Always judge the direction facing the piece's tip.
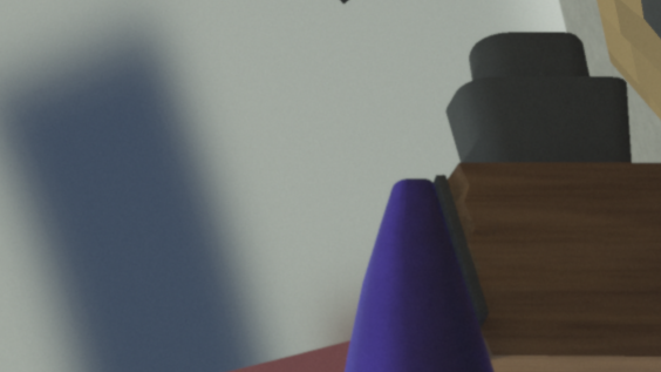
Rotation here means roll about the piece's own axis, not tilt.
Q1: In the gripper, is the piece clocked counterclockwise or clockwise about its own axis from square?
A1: Clockwise
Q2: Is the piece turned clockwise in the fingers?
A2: Yes
